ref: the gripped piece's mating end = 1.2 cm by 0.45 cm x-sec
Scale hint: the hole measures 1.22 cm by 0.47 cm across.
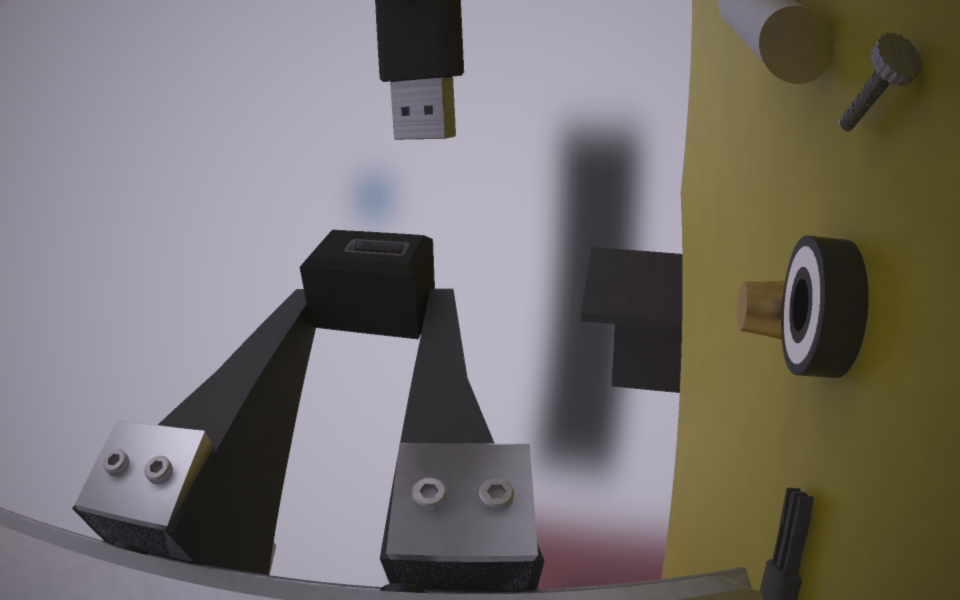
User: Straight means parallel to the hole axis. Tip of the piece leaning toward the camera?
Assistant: Yes
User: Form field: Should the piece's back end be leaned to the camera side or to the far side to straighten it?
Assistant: The back end should be leaned 10° to the camera side.
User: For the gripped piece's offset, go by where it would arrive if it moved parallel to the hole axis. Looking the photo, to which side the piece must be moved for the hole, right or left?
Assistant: Left
